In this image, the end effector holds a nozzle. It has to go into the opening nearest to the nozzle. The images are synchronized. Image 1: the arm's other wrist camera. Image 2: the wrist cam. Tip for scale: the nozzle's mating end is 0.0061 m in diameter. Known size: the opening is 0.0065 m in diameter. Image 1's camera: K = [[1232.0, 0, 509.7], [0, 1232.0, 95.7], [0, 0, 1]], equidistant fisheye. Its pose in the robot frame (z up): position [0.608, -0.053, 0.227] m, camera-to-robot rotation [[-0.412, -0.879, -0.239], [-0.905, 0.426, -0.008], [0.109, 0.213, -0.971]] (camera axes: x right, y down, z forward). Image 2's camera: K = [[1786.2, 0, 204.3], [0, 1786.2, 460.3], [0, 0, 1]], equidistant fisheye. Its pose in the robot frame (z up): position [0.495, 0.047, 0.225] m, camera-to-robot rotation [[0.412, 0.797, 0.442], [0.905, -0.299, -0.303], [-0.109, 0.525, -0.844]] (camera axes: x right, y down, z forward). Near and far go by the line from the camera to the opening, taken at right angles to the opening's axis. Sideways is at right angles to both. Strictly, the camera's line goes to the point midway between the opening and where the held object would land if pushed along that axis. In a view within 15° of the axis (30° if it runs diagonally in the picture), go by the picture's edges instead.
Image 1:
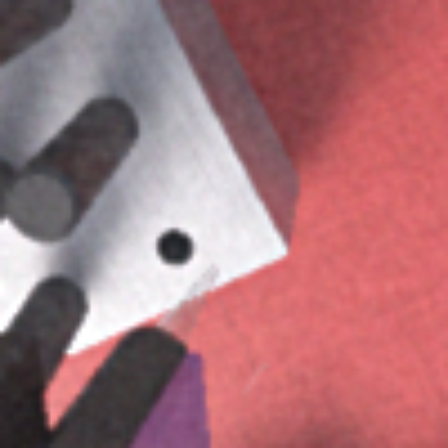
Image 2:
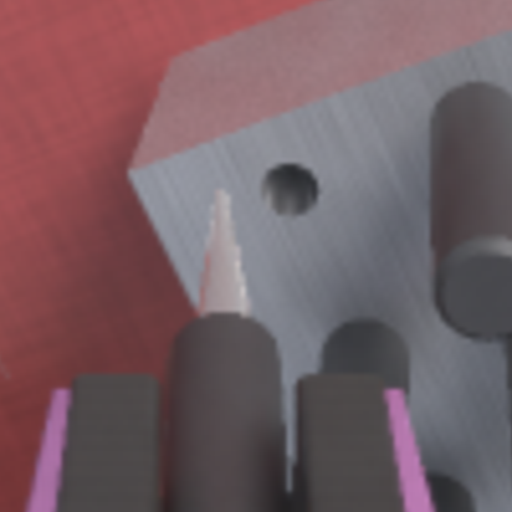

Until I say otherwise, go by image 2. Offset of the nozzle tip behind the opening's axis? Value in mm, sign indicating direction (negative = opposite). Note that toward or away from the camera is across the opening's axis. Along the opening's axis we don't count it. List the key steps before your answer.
Image 2: leading end at [220, 193], opening at [289, 190]
Image 1: leading end at [215, 268], opening at [175, 248]
Let g be the gap along the axis, d the offset away from image 2's camera, and s the offset to the right in image 2
s ≈ -7.4 mm
In image 2 it looks 1.6 mm out along the axis: 0.4 g + 0.92 d + 0.04 s = 1.6
In image 1 it looks 0.2 mm out along the axis: 0.36 g - 0.89 d + 0.27 s = 0.2
Solving: g = 5.4 mm, d = -0.3 mm
=> -0.3
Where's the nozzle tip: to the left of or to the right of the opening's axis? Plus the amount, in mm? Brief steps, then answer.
Leading end at [220, 193], opening at [289, 190]
Gap along the axis ≈ 5.5 mm
Pushed straight in, it lands at [225, 174]
Its miss has a component of 65.9 px to the left
Scale that way ≈ 8.94 px/mm
Offset = 65.9 / 8.94 = 7.4 mm
=> 7.4 mm left
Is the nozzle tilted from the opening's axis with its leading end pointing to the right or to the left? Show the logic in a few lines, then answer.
Leading end at [220, 193]
50 mm back along its center line: [225, 438]
If it were straight, that would be at [160, 426]
The difference has a component of 65.5 px to the right
At about 11.81 px/mm, that's 65.5 / 11.81 = 5.5 mm
Its tail end leans asin(5.5 / 50) = 6° that way, so its leading end points to the left
=> left
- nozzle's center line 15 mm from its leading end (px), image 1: [192, 302]
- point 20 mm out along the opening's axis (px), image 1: [155, 293]
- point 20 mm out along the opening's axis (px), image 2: [276, 266]
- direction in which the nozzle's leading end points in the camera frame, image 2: [0.00, -0.54, 0.84]
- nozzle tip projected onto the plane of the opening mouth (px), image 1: [219, 256]
